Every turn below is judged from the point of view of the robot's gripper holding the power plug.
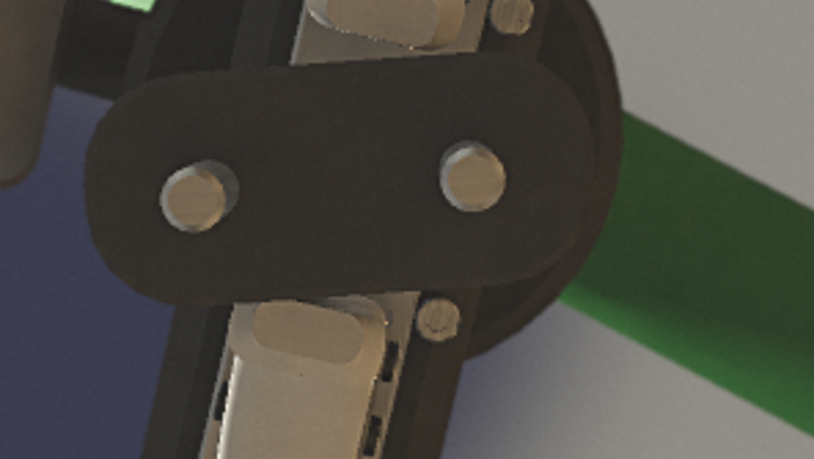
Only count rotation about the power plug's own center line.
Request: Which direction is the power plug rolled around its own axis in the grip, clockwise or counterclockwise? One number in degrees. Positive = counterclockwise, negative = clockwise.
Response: -17
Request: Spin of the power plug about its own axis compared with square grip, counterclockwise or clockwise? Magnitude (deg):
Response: Clockwise, 17 degrees
